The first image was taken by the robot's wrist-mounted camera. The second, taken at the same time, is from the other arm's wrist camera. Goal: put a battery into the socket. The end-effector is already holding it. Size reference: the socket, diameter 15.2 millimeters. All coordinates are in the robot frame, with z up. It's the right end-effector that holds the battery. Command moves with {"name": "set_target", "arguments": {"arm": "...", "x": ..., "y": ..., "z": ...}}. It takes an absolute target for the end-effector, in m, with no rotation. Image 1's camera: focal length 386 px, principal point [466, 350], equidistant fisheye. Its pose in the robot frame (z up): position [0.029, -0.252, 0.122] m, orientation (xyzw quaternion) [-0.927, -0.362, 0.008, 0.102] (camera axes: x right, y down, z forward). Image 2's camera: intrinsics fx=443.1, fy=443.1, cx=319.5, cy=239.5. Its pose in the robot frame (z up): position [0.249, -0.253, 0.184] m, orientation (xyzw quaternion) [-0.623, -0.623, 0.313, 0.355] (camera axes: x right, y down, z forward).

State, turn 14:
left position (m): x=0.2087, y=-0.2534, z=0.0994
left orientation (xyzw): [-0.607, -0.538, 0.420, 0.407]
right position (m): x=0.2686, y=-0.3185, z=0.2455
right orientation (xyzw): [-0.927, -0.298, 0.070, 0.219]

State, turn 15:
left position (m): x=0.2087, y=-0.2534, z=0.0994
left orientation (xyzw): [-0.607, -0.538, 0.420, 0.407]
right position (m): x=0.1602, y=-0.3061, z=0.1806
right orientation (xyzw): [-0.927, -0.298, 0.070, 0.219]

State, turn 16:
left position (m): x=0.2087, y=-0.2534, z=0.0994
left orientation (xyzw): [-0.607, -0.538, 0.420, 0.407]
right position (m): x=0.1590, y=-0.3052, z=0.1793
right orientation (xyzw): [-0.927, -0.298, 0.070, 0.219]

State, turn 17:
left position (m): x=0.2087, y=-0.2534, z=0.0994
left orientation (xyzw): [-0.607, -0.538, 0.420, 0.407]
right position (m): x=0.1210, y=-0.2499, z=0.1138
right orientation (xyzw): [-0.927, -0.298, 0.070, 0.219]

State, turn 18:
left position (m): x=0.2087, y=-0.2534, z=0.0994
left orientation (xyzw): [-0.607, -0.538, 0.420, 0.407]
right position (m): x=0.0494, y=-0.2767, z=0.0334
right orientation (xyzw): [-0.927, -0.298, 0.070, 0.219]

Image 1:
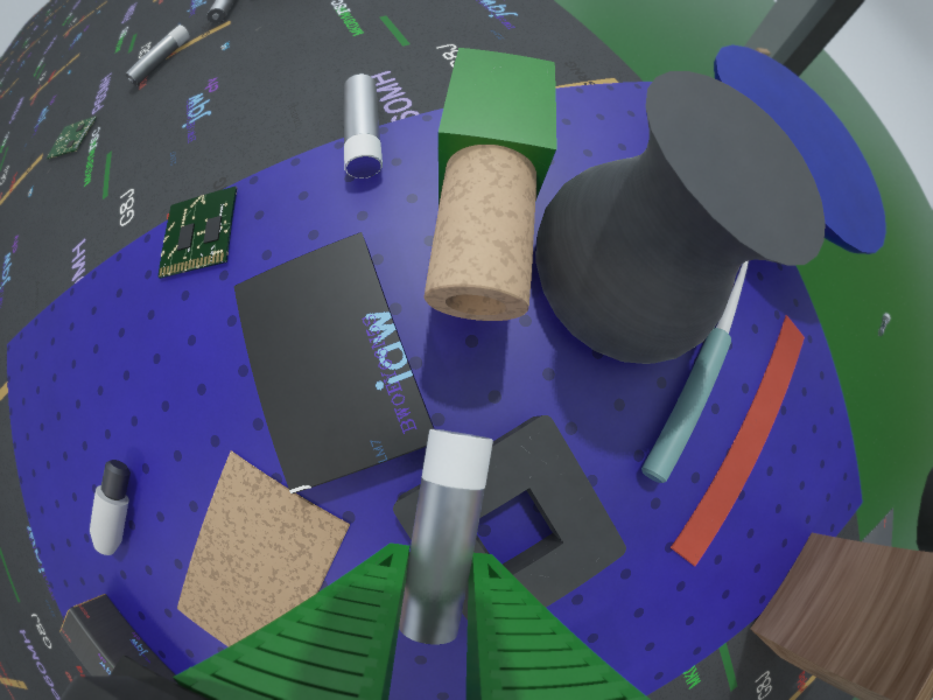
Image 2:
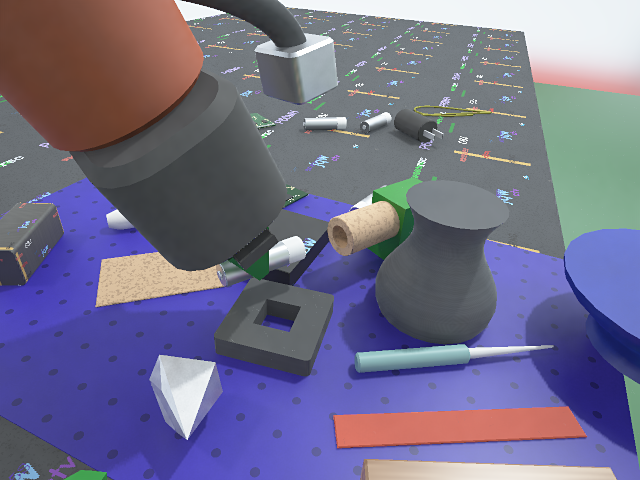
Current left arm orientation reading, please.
[-0.607, -0.538, 0.420, 0.407]

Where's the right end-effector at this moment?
x=0.0494, y=-0.2767, z=0.0334

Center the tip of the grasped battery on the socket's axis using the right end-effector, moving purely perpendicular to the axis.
{"name": "set_target", "arguments": {"arm": "right", "x": 0.0494, "y": -0.2767, "z": 0.0299}}

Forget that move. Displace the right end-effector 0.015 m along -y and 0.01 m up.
{"name": "set_target", "arguments": {"arm": "right", "x": 0.0494, "y": -0.2917, "z": 0.0434}}
